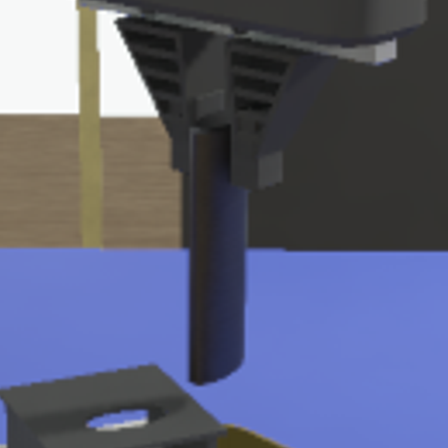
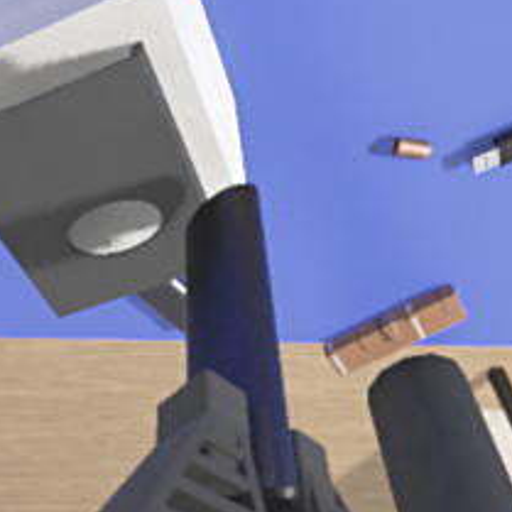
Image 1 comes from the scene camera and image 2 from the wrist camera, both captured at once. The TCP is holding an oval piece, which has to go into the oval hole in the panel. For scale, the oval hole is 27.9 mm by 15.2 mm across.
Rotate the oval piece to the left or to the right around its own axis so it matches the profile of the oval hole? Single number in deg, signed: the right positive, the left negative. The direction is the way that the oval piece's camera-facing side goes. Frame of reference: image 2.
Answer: 25
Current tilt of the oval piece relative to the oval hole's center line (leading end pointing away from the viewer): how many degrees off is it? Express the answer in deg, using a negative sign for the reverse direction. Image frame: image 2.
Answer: -6
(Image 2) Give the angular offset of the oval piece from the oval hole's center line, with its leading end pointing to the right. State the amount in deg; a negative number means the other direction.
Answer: -1
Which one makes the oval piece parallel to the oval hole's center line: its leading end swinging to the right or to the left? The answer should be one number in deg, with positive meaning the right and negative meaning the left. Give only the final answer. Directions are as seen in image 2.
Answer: 1
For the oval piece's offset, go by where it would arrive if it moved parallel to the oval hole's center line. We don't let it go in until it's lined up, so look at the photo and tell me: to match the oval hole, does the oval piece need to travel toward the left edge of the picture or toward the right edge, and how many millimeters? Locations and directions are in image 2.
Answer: Toward the left edge, 27.7 mm
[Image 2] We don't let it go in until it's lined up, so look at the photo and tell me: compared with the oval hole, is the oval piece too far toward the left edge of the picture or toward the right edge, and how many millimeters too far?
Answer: Toward the right edge, 27.7 mm
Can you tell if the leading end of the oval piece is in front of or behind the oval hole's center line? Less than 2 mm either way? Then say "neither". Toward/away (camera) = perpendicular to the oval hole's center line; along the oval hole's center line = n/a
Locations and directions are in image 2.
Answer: in front
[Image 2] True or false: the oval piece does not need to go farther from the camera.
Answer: False
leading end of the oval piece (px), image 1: (215, 372)
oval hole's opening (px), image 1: (126, 416)
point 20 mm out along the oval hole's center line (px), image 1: (125, 358)
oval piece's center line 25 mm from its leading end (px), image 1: (217, 302)
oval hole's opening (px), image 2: (114, 229)
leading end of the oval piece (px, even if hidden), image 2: (220, 213)
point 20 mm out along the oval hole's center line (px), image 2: (108, 272)
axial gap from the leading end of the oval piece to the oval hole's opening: 10.3 mm
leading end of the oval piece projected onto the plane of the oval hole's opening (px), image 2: (219, 193)
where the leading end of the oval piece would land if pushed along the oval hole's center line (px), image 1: (215, 401)
